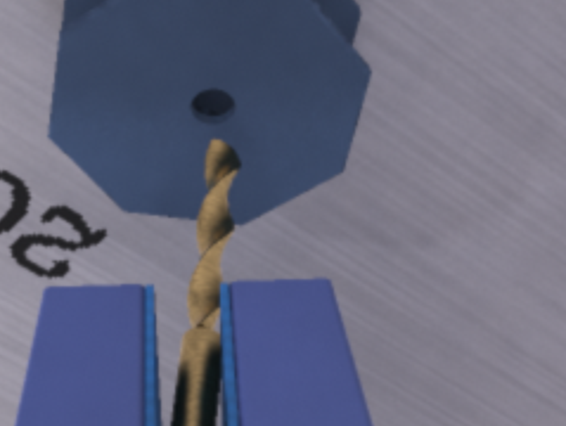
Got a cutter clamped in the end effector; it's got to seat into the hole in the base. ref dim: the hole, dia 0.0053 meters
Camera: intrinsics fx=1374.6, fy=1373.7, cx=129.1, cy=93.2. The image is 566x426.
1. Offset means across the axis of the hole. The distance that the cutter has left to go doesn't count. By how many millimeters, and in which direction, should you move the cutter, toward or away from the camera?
2.1 mm away from the camera
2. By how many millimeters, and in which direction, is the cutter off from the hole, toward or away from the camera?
2.1 mm toward the camera
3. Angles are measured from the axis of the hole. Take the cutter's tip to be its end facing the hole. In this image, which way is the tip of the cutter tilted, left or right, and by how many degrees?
Right, 5 degrees
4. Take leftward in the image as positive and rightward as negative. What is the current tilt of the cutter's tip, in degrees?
-5°
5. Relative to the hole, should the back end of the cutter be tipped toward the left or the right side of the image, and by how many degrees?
Toward the right side, 5 degrees
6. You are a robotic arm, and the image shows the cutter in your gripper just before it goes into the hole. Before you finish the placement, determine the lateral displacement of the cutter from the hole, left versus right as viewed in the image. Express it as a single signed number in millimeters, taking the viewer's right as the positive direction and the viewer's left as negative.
+1.2 mm
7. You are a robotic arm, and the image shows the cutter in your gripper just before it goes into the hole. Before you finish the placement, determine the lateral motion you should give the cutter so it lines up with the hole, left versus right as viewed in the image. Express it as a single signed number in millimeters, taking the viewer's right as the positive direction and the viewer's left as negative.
-1.2 mm
